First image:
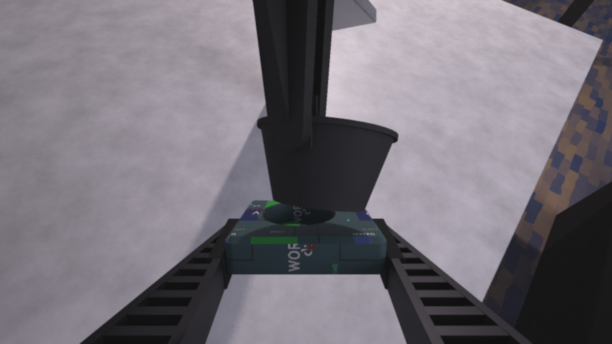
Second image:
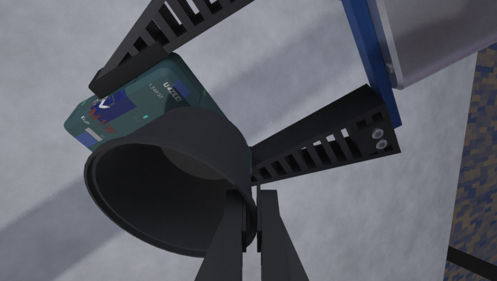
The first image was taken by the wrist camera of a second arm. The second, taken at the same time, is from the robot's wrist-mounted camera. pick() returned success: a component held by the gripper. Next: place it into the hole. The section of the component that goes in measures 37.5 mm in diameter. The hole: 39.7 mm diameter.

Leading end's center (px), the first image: (318, 204)
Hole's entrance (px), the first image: (298, 212)
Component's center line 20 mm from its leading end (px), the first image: (323, 155)
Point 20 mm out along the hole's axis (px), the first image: (297, 175)
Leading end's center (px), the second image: (201, 146)
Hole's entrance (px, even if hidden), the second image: (161, 163)
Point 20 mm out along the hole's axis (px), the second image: (150, 196)
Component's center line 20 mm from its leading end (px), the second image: (182, 184)
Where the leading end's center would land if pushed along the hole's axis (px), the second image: (206, 124)
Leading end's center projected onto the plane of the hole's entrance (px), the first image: (318, 236)
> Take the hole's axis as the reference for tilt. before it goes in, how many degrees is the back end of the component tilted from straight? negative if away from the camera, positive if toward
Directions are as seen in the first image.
-10.5°
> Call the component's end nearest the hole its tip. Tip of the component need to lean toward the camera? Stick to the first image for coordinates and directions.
No
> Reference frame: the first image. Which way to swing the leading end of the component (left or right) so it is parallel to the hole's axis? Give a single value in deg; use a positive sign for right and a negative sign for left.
6.3
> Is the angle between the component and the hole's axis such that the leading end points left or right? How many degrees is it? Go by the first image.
6.3° left
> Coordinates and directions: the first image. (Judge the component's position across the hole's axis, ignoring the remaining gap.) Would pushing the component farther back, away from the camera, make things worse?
No
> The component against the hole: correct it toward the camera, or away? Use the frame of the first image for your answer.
away
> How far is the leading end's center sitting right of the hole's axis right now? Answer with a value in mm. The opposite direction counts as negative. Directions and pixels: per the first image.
9.4
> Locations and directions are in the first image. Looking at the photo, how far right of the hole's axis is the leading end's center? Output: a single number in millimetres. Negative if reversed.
9.4
